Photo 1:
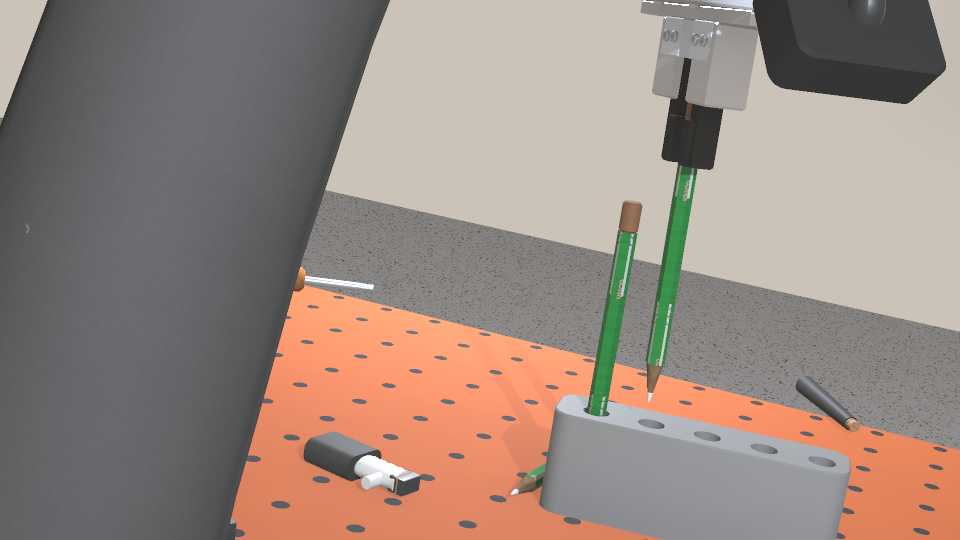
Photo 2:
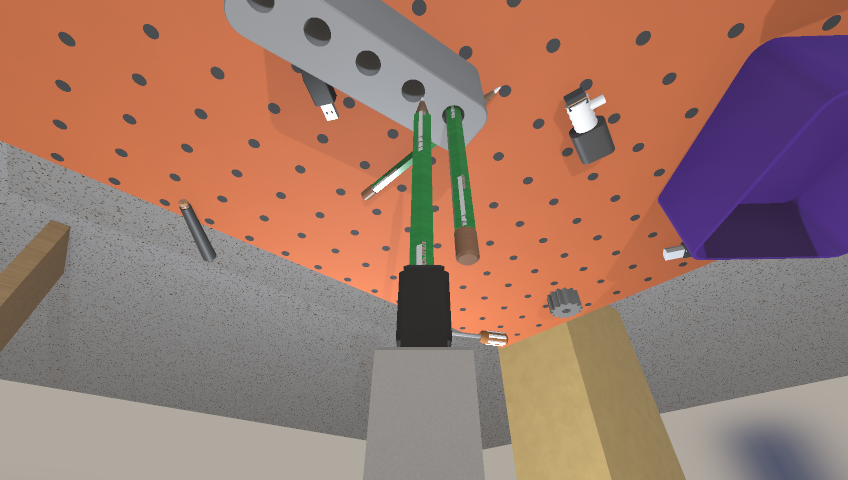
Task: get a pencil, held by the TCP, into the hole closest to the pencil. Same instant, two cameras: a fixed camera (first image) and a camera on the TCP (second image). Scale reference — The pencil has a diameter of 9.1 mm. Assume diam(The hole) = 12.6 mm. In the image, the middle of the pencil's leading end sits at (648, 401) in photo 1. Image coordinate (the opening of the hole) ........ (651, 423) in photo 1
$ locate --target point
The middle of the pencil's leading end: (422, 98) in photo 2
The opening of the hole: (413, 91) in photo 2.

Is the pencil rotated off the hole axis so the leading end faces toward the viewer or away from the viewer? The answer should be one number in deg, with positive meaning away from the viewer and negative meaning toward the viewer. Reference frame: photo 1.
-2

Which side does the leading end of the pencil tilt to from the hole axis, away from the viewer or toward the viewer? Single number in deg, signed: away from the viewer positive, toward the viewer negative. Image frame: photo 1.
-2

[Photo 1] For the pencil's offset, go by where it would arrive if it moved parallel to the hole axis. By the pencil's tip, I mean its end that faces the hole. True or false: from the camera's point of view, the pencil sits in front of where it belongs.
True

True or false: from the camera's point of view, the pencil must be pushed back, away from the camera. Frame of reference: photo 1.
True

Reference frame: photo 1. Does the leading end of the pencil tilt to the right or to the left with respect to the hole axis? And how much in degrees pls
1 degree right

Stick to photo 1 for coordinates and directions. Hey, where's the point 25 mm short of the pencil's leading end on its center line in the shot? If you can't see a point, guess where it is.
(657, 349)

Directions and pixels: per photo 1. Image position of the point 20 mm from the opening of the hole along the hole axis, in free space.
(658, 383)

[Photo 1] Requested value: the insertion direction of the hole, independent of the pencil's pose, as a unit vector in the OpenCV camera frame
[-0.15, 0.96, 0.22]

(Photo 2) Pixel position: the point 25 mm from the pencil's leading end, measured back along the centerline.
(422, 126)

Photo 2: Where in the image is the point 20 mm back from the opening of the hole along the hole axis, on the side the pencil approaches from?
(412, 110)

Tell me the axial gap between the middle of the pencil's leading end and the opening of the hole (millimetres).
11.9

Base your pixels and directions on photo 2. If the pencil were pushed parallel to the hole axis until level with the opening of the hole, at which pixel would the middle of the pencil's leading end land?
(422, 86)

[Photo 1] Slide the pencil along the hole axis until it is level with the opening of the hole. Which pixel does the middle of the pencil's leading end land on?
(644, 425)
